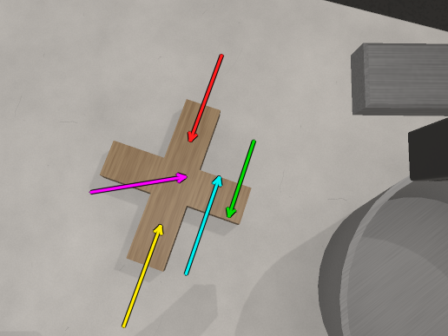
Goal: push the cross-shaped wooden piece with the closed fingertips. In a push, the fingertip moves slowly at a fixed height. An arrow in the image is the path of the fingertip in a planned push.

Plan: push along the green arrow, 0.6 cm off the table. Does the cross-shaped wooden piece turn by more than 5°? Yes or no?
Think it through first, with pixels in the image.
The push goes from [253, 141] to [229, 216].
In the image, it goes mostly down.
The center of mass is at [175, 182].
The push's line passes right of the center of mass.
Pushing down, right of the center of mass, turns it clockwise.
Answer: Yes
